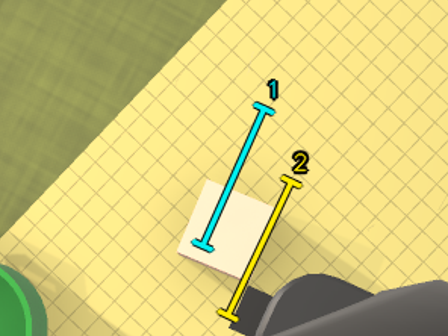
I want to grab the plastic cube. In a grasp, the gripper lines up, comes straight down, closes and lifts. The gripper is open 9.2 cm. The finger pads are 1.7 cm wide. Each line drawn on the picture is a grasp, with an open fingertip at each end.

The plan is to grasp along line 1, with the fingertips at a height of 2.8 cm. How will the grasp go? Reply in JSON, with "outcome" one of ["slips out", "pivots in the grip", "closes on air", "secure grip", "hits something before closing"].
{"outcome": "hits something before closing"}
